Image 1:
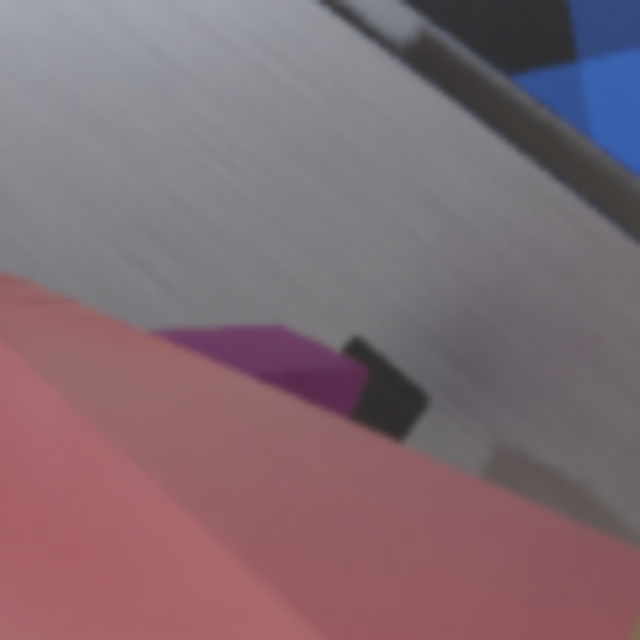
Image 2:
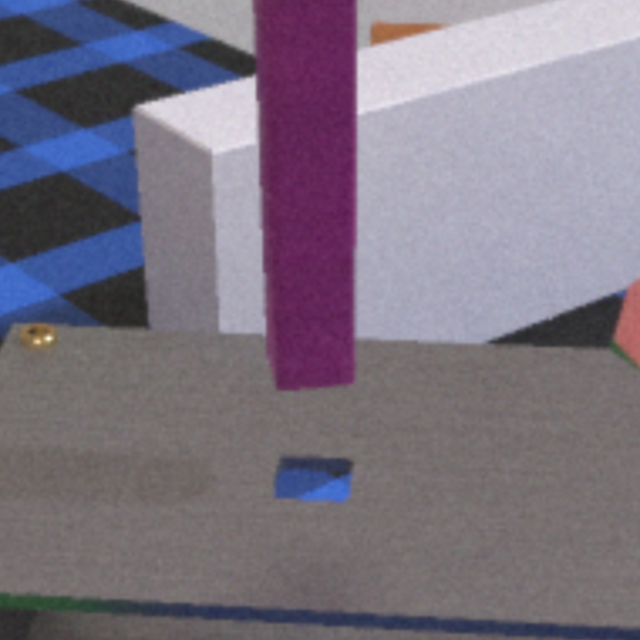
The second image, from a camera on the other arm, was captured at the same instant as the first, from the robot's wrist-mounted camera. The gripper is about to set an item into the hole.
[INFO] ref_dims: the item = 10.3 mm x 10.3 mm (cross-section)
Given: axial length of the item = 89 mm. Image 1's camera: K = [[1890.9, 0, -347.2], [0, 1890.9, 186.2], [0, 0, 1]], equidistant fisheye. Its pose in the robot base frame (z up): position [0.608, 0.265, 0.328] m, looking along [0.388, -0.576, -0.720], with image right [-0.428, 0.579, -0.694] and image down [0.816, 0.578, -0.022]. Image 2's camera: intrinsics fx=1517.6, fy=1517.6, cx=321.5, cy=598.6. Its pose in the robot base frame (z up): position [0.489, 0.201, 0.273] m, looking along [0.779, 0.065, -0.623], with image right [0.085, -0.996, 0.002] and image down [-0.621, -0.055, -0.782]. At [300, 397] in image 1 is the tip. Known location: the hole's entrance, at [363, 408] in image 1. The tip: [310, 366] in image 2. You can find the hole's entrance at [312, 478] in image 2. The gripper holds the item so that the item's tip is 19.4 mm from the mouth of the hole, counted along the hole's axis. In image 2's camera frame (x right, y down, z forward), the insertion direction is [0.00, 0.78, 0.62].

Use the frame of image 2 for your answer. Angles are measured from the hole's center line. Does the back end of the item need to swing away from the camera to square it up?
Yes
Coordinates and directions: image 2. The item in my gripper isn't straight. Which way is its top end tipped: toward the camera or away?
Toward the camera.
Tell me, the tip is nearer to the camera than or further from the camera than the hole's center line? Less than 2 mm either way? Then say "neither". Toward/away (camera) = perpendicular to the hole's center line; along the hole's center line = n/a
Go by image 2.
Nearer
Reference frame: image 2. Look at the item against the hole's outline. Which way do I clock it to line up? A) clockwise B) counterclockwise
A
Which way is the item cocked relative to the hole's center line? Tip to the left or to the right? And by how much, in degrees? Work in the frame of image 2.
Right, 1 degree
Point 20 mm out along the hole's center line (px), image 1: [277, 425]
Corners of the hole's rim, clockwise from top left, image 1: [354, 331], [433, 399], [372, 484], [294, 416]
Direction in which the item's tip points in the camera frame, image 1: [0.67, 0.04, 0.74]
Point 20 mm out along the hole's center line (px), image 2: [312, 350]
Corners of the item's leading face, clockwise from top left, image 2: [265, 350], [342, 342], [356, 384], [276, 392]
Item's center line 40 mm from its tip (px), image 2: [305, 60]
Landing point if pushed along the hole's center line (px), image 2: [310, 490]
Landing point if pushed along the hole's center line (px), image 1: [381, 382]
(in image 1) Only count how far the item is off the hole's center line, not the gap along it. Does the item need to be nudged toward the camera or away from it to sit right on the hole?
Away from it
